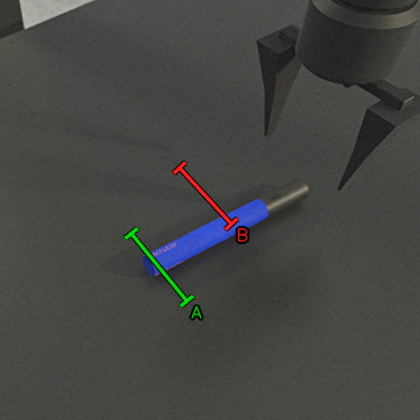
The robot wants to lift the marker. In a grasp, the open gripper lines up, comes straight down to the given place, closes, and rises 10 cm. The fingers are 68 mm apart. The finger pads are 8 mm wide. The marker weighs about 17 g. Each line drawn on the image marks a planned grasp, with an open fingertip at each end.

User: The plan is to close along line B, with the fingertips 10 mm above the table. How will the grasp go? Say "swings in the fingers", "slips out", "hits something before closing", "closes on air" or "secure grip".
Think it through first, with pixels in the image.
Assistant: Open fingertips: (179, 167) and (231, 224)
Way in: a finger hits the marker at (229, 220).
Answer: hits something before closing
